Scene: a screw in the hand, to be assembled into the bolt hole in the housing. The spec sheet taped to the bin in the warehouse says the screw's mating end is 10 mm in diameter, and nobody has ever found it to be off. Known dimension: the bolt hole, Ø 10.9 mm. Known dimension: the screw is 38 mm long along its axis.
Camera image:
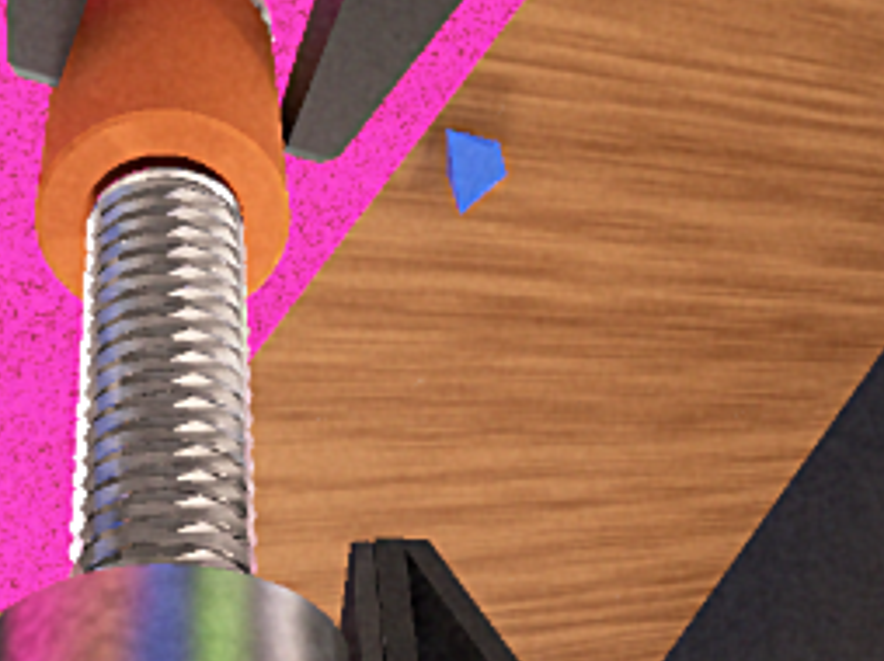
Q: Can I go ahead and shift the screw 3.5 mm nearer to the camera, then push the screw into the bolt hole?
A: No. That move goes the wrong way. Swing the screw's tail end 13 deg nearer to the camera, pivoting on its tip. Move the screw 3.5 mm further from the camera. Then push it straight in.
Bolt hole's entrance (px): (162, 223)
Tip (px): (166, 218)
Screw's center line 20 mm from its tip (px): (164, 477)
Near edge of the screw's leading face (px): (167, 164)
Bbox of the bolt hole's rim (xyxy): [81, 154, 243, 290]
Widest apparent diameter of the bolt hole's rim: 162 px
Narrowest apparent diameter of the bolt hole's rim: 136 px
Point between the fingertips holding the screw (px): (163, 583)
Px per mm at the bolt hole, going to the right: 14.9
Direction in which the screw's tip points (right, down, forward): [-0.02, -0.66, 0.75]
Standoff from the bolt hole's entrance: 4.7 mm
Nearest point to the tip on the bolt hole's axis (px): (161, 263)
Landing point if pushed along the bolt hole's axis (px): (166, 179)
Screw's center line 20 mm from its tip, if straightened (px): (163, 419)
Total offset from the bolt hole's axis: 3.5 mm
